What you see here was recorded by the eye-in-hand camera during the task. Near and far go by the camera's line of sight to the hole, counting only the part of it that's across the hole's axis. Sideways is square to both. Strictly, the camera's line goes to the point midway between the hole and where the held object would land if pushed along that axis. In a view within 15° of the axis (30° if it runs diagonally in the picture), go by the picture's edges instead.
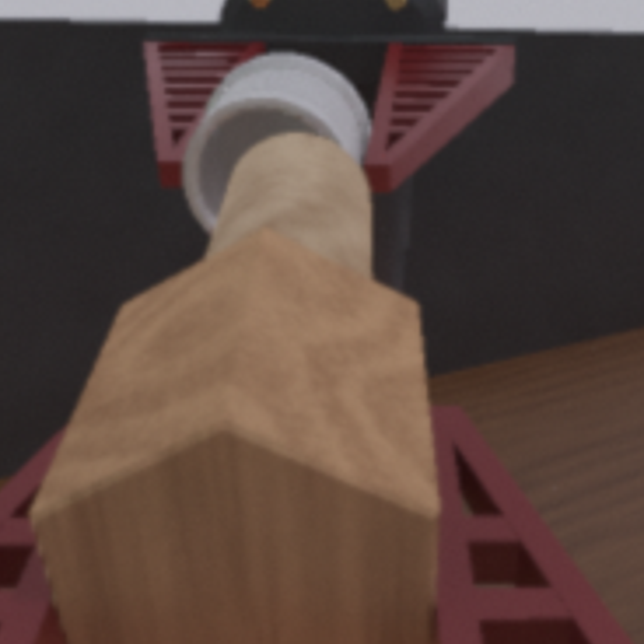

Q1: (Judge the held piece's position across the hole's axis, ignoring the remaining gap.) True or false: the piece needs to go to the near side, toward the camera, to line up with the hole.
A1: False
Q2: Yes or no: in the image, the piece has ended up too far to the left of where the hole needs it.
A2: No
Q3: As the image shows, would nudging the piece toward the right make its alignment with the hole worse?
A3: Yes
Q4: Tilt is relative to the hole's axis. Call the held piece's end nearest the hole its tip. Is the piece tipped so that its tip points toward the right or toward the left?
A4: Its tip points toward the left.
